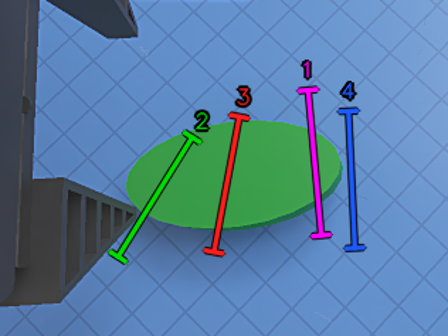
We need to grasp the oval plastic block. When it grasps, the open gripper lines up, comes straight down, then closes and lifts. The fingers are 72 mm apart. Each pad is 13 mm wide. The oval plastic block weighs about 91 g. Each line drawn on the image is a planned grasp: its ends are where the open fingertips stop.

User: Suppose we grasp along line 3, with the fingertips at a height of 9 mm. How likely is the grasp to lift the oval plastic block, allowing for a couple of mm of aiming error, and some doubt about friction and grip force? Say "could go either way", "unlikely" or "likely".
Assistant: likely
